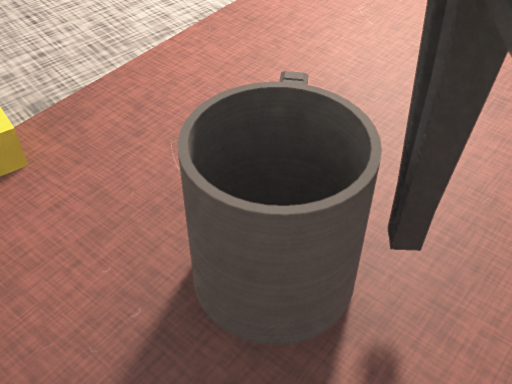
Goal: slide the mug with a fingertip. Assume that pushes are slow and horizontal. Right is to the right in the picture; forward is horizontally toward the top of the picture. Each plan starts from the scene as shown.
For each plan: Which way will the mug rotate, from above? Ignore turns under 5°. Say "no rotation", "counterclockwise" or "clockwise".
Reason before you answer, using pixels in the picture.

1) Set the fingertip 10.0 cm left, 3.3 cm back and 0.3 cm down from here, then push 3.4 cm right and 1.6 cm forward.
Center of mass: (277, 212)
Path: (146, 312) to (240, 276)
Looking along the push, its line passes 1.7 cm right of the center of mass.
Pushing on the right turns it counterclockwise.
Answer: counterclockwise

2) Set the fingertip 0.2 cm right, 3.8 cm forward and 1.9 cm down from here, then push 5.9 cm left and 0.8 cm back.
Center of mass: (277, 212)
Path: (385, 203) to (259, 215)
Looking along the push, its line passes 2.1 cm right of the center of mass.
Pushing on the right turns it counterclockwise.
Answer: counterclockwise

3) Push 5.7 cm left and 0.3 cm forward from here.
Center of mass: (277, 212)
Path: (403, 238) to (263, 233)
Looking along the push, its line passes 0.7 cm left of the center of mass.
Pushing on the left turns it clockwise.
Answer: clockwise
